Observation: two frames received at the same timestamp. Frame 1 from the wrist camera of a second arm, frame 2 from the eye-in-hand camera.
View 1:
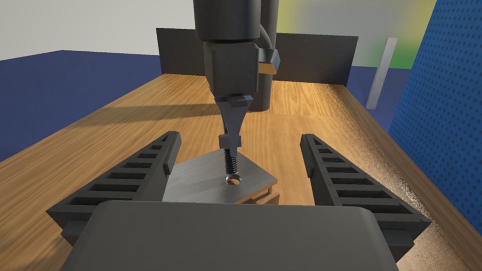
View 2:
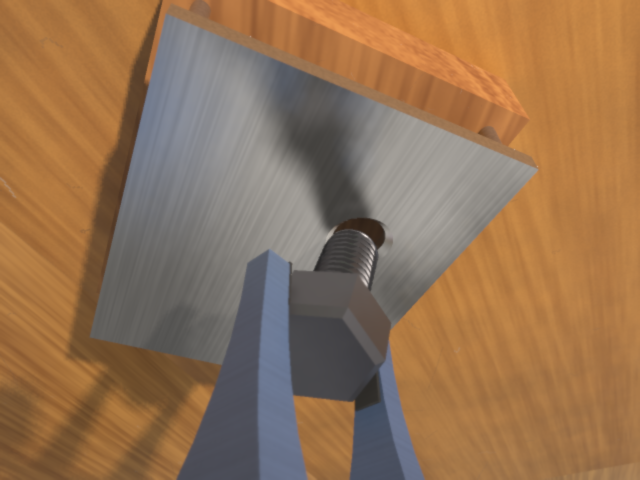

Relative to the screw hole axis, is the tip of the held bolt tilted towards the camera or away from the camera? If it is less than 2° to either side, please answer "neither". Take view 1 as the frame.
Towards
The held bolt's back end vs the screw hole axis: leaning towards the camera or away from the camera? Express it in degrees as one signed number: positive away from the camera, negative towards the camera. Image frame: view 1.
21
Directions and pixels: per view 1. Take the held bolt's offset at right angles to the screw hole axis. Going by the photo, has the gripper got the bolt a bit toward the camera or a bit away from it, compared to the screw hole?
A bit away from the camera, 4 mm.
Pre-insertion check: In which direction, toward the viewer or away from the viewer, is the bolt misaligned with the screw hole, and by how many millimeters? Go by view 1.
Away from the viewer, 4 mm
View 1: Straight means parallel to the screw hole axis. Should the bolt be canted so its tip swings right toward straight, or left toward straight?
Left
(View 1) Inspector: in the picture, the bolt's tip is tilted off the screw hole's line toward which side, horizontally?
Right
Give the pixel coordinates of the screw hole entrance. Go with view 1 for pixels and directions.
[233, 179]
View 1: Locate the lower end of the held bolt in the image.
[232, 173]
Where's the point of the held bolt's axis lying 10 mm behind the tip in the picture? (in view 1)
[231, 164]
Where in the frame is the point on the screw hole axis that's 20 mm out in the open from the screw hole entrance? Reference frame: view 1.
[233, 165]
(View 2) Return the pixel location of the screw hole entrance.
[359, 242]
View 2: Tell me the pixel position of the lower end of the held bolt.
[351, 252]
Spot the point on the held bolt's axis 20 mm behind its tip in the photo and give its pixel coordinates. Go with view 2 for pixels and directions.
[338, 290]
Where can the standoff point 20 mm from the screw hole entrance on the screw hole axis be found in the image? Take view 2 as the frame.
[365, 294]
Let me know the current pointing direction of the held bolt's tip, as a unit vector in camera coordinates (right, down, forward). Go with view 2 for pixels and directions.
[0.22, -0.46, 0.86]
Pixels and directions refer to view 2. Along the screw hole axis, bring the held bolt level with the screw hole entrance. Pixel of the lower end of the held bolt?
[349, 236]
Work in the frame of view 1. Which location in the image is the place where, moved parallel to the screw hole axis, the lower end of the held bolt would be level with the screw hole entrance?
[232, 177]
